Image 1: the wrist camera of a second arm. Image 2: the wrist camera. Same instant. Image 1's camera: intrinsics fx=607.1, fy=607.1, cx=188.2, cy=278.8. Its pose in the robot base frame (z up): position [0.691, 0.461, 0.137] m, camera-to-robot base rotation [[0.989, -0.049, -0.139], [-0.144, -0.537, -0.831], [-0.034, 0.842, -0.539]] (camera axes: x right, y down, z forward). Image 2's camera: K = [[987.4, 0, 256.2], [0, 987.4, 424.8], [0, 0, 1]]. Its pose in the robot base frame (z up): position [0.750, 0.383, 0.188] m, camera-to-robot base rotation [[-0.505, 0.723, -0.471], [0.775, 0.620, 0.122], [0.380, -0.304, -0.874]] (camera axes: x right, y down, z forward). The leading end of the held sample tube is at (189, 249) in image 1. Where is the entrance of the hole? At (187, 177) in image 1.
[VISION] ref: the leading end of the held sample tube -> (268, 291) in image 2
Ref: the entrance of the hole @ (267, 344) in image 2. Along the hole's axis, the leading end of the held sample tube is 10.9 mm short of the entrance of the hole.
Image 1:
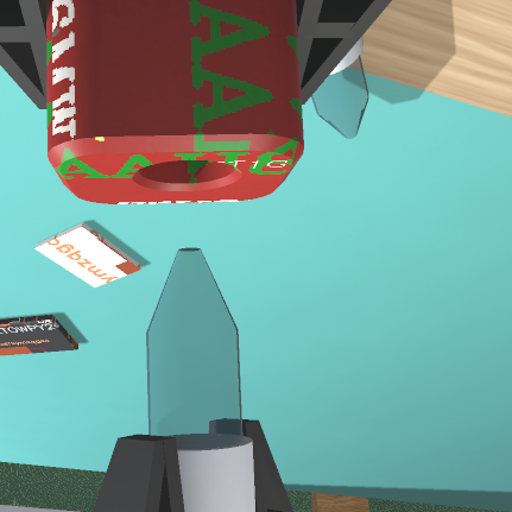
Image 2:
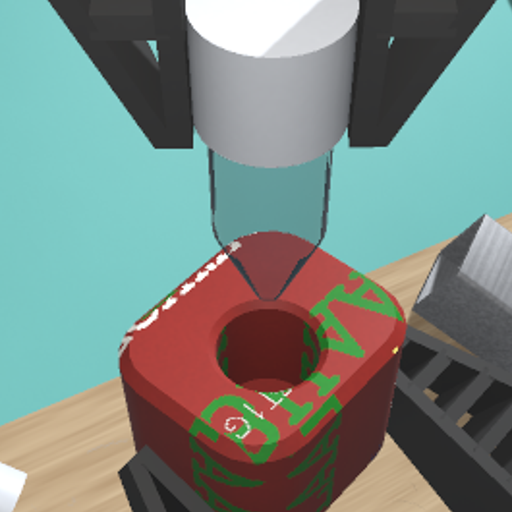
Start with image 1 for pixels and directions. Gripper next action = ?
It's lined up and straight, so push it straight in.
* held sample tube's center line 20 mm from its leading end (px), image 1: (194, 387)
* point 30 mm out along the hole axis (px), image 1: (193, 381)
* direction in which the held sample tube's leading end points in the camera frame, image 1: [-0.03, -0.99, 0.11]
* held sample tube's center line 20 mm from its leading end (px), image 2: (270, 169)
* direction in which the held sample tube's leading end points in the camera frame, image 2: [0.00, 0.55, 0.84]
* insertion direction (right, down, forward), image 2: [0.00, 0.55, 0.84]
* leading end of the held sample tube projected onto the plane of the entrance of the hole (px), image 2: (267, 344)
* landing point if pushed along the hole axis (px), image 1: (187, 177)
